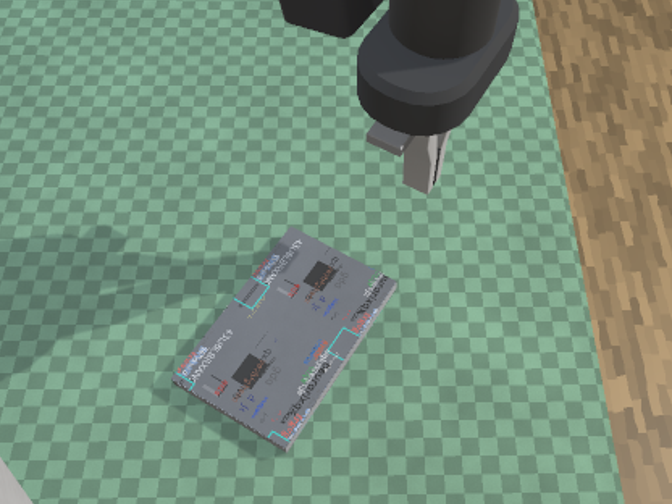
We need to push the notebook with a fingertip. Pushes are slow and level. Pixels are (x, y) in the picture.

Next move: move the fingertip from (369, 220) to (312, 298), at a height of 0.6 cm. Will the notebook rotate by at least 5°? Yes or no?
No
